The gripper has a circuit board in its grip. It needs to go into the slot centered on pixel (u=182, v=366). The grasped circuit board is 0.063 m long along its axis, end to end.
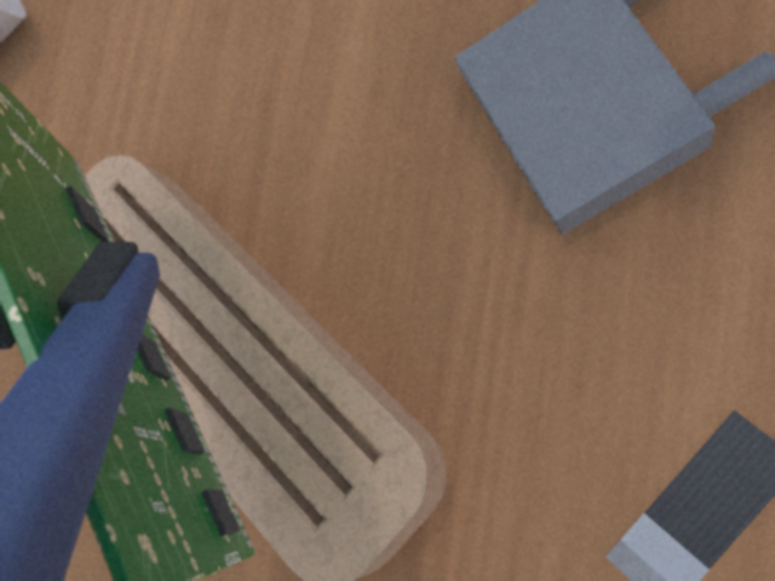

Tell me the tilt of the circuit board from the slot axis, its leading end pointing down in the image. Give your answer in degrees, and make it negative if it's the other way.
7

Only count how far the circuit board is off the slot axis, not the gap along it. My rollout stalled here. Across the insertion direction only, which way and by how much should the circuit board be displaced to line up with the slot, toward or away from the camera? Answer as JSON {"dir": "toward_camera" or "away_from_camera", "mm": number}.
{"dir": "away_from_camera", "mm": 1}

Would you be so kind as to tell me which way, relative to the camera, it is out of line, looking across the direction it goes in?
Toward the camera

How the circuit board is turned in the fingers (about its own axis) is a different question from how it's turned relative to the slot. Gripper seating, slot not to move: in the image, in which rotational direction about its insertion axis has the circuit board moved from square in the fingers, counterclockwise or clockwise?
Counterclockwise

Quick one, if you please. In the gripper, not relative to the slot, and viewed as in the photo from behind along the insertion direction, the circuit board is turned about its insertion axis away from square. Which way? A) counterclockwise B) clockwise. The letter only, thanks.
A

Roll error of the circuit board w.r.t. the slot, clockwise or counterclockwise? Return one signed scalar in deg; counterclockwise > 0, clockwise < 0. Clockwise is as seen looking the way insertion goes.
-18

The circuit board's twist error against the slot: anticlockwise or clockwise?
The twist error is clockwise.

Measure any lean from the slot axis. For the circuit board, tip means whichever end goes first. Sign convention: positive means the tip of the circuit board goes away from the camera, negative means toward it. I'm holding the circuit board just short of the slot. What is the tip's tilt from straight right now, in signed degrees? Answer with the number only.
18

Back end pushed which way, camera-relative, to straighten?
Away from the camera.
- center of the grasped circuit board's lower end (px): (158, 347)
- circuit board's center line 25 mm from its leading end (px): (109, 317)
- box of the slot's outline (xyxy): [70, 239, 317, 521]
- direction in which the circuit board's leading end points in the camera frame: [0.02, 0.26, 0.97]
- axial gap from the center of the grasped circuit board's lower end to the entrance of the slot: 10 mm
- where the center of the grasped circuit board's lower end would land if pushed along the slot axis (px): (189, 353)
